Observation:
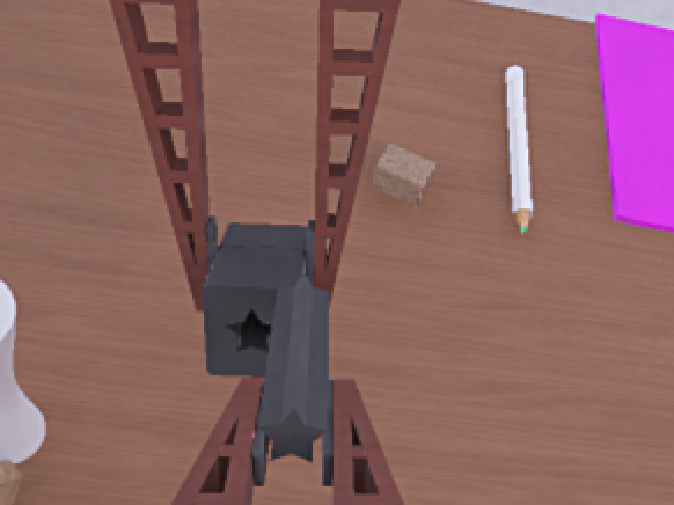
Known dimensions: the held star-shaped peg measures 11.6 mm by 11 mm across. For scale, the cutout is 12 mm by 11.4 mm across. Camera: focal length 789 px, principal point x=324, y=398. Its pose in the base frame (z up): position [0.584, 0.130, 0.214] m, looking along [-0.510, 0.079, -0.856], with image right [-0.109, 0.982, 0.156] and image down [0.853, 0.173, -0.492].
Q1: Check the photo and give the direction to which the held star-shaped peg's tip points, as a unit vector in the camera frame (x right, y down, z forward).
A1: [0.01, -0.53, 0.85]
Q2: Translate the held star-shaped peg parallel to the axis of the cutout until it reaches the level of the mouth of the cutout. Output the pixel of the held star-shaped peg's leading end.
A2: x=303, y=296
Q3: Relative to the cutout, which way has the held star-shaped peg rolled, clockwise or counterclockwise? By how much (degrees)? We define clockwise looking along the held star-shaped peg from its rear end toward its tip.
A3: Clockwise, 1.6 degrees
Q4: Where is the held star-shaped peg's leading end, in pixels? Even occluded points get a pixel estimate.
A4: x=303, y=297
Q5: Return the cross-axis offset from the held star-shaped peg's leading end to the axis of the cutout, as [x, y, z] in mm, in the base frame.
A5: [5.5, -9.9, -10.6]
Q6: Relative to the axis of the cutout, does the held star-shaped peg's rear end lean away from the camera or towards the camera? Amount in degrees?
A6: Towards, 0.5 degrees
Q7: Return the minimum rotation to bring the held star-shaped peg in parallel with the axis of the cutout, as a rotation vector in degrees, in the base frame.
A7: [0, 1, -1]
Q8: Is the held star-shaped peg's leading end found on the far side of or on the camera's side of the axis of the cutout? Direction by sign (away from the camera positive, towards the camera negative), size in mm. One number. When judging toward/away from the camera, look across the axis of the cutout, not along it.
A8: -12
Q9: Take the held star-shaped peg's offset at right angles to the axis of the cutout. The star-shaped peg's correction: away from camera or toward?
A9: Away from the camera.
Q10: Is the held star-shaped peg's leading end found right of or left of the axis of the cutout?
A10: Right
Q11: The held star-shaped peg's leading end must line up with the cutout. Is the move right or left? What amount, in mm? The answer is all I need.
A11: Left, 10 mm
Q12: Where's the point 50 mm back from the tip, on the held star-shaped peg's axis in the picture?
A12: x=293, y=418
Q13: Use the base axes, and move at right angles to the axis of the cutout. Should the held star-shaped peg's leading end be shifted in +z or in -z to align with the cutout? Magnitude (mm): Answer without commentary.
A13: -z, 11 mm
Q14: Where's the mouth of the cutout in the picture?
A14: x=252, y=333
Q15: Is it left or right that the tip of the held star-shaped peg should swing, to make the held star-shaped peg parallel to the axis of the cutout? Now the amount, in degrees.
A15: Right, 0.9 degrees
